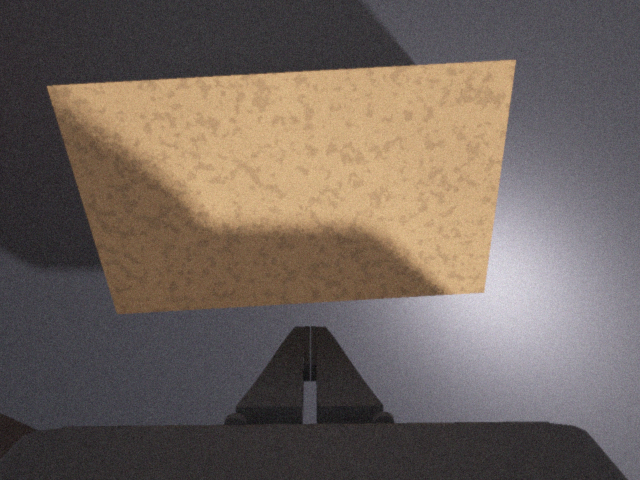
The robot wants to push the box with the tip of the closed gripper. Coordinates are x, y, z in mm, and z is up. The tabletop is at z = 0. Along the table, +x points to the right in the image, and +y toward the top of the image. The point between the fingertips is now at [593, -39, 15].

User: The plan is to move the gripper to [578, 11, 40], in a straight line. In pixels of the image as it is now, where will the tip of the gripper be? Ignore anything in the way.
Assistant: [248, 232]

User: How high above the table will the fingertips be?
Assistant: 40 mm

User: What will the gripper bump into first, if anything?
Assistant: The box
